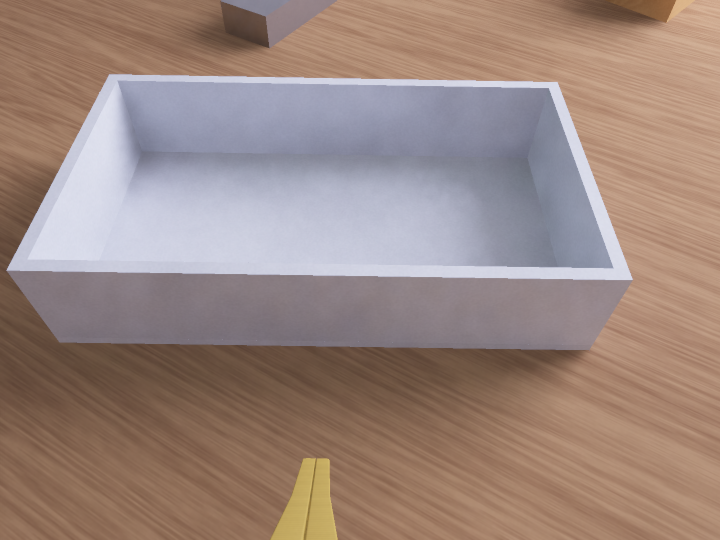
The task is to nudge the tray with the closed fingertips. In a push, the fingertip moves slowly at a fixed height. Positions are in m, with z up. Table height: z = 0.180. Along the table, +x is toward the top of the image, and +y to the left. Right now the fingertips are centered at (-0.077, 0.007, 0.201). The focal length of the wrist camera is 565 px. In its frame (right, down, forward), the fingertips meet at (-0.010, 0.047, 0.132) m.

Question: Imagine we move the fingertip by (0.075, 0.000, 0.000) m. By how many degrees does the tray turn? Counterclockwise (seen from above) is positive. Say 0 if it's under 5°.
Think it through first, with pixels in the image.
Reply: The push goes from (316, 472) to (328, 236).
In the image, it goes mostly up.
The center of mass is at (330, 213). Projected to the push's height, it's at (329, 194).
The push's line passes through the center of mass.
Pushing up, through the center of mass, slides it with almost no turn.
Answer: 0

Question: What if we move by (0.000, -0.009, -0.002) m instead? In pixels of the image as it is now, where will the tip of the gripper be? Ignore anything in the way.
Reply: (356, 475)

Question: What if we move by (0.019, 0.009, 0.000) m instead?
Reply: (283, 397)

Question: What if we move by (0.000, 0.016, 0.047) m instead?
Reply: (206, 370)
